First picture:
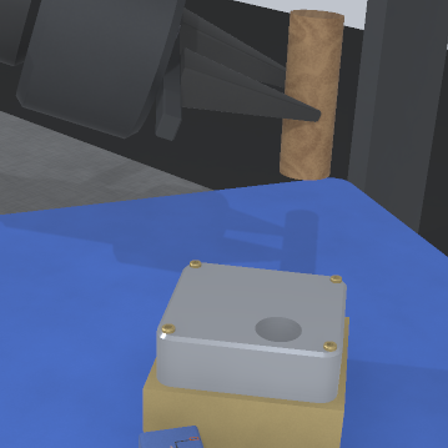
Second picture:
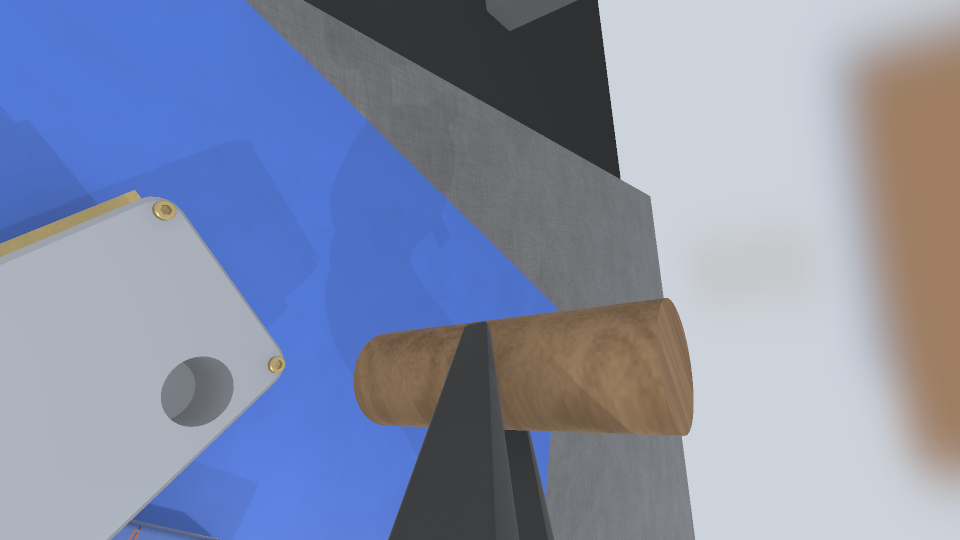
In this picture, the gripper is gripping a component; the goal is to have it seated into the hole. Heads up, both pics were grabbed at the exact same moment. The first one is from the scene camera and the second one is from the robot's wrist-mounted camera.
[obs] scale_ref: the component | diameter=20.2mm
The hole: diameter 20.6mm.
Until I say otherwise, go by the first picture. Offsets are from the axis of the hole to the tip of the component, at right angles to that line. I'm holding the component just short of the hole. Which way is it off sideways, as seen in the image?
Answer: Right.

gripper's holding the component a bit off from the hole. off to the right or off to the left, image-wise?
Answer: to the right

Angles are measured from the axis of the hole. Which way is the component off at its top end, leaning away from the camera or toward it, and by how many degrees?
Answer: Away from the camera, 3°

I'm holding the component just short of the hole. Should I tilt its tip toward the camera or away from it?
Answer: Away from the camera.
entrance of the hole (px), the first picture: (278, 329)
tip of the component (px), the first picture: (304, 171)
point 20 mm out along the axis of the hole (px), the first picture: (281, 289)
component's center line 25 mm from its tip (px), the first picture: (309, 110)
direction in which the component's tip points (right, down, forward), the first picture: [-0.08, 0.91, 0.40]
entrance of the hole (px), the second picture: (199, 390)
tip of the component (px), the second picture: (389, 378)
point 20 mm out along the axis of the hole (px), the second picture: (236, 392)
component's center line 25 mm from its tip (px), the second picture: (480, 373)
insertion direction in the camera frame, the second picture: [-0.84, 0.12, 0.52]
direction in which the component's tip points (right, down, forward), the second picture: [-0.82, 0.16, 0.55]
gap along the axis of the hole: 74.2 mm
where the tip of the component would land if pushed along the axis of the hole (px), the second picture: (214, 377)
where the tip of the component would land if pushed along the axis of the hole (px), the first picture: (290, 330)
